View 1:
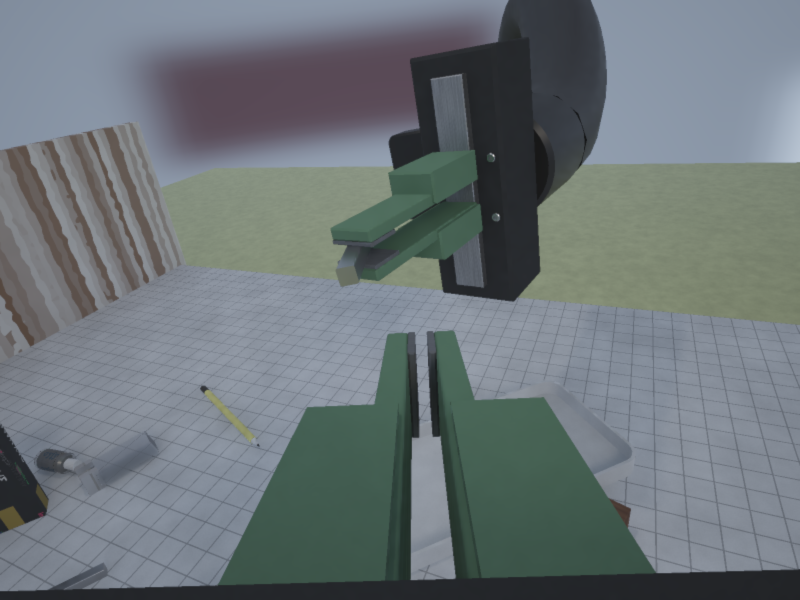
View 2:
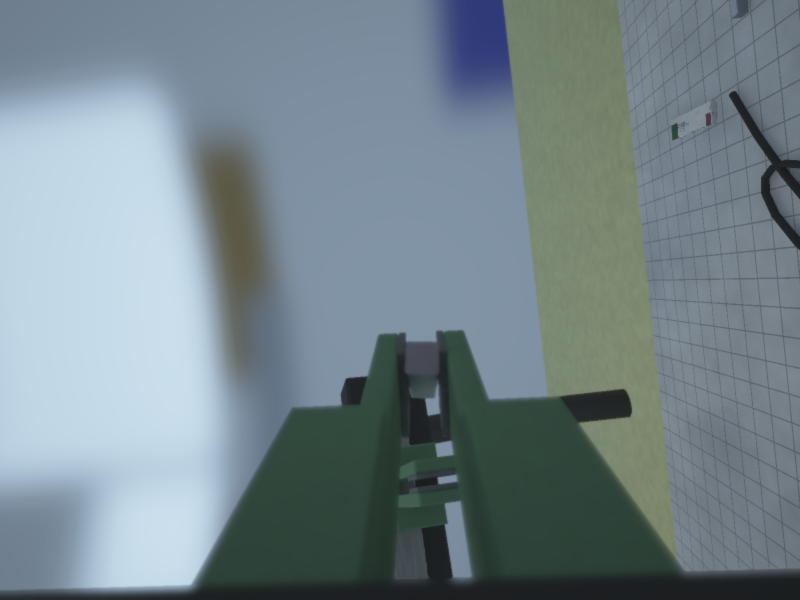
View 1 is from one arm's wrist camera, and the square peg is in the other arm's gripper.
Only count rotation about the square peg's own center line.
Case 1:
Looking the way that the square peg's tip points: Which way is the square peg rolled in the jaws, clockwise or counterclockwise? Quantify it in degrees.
4° clockwise
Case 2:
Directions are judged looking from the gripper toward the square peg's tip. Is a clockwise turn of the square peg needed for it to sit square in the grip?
No
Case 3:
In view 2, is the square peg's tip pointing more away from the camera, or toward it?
Away
